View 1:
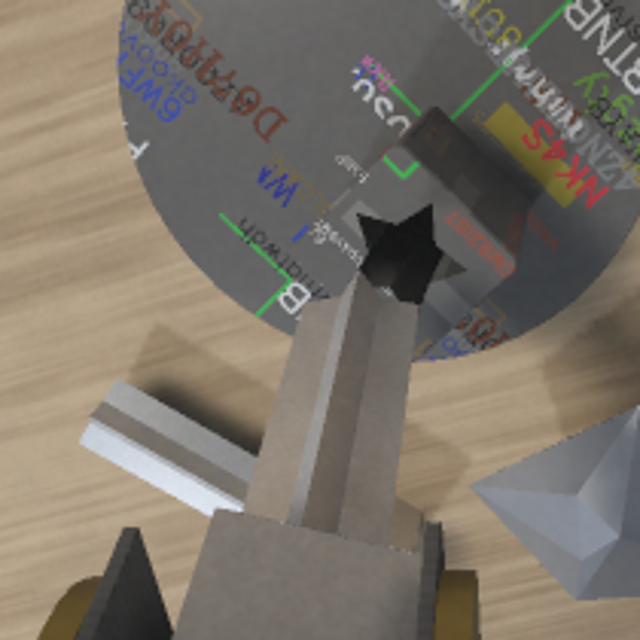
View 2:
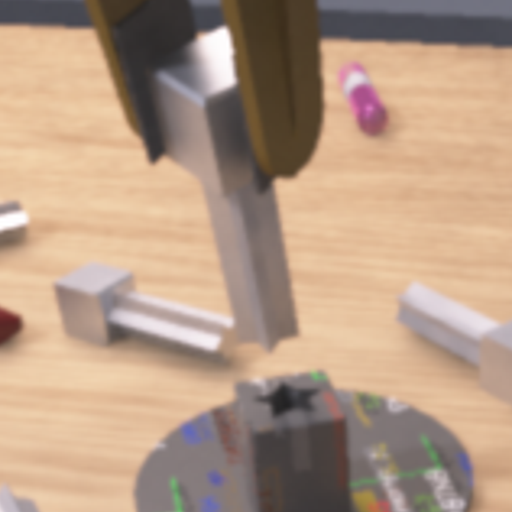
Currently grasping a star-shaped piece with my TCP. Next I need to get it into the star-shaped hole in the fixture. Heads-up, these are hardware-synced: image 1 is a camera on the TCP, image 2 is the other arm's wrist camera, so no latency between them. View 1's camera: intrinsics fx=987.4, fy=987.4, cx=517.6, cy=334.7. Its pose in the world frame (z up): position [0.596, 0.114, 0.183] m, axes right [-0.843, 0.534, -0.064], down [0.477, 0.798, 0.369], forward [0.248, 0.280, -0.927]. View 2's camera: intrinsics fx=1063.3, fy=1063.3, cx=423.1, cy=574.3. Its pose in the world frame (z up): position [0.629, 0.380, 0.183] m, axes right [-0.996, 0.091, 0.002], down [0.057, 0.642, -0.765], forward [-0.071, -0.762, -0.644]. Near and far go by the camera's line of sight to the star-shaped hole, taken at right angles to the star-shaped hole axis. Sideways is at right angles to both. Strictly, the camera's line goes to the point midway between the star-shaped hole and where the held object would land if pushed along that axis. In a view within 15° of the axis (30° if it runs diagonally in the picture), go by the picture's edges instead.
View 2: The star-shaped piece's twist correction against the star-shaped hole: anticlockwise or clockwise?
The twist correction is clockwise.
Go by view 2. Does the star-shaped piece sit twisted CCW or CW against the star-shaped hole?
It sits twisted 25° CCW.
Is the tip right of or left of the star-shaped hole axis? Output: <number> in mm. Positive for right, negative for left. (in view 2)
-3
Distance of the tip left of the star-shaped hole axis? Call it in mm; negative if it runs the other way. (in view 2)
3
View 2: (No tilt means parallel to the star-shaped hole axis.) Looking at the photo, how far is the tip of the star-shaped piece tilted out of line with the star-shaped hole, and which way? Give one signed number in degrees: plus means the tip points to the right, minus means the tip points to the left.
4°
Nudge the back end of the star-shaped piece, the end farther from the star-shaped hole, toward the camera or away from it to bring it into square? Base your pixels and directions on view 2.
Away from it
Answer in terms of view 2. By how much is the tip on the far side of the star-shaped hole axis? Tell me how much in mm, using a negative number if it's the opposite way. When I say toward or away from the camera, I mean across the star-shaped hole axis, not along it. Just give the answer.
-1
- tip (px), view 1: (362, 319)
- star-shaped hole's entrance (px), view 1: (403, 258)
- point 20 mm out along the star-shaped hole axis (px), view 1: (378, 303)
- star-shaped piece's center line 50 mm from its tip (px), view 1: (300, 620)
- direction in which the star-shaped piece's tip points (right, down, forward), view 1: [-0.01, -0.58, 0.82]
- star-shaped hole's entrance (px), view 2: (288, 399)
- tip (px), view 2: (269, 332)
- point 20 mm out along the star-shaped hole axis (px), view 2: (282, 328)
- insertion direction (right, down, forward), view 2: [0.00, 0.76, 0.64]
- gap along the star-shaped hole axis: 19 mm
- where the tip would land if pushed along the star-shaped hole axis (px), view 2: (276, 401)
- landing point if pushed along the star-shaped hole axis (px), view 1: (389, 274)
